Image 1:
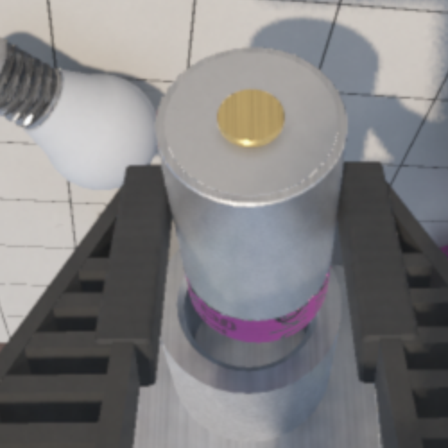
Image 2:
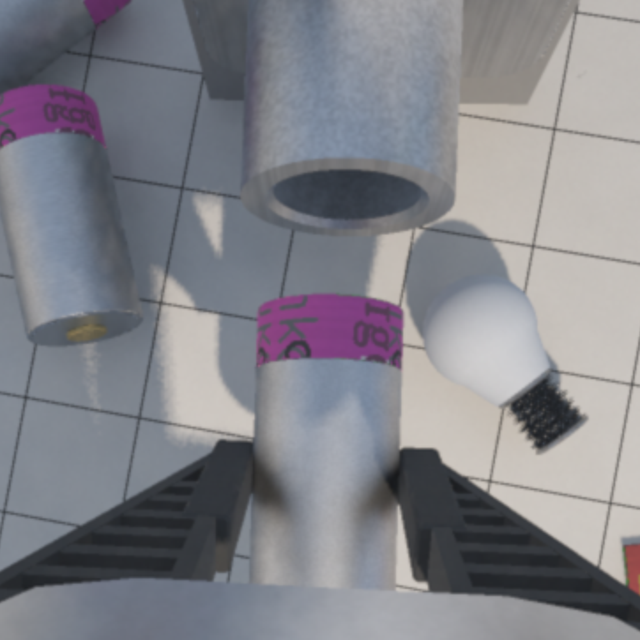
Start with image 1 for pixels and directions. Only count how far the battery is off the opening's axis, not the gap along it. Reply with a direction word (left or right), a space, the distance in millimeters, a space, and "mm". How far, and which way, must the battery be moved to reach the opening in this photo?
left 2.1 mm

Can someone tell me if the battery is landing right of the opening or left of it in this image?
It's landing right of it.

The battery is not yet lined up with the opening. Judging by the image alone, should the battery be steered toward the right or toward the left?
Toward the left

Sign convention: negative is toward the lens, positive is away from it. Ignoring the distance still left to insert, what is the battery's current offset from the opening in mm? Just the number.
-4.0
